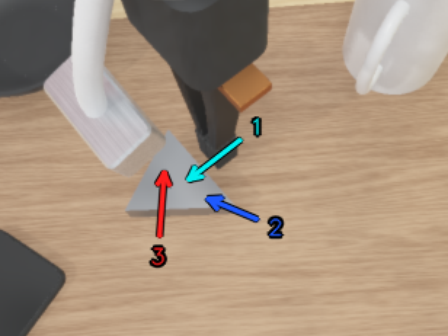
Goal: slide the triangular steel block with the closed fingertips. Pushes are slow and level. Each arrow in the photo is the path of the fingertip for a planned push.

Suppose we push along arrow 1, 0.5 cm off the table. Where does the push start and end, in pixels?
From [239, 140] to [189, 179]

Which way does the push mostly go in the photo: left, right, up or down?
left

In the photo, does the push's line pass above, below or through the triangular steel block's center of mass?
Through it

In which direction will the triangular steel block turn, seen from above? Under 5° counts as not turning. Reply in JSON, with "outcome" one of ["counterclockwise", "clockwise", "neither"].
{"outcome": "neither"}
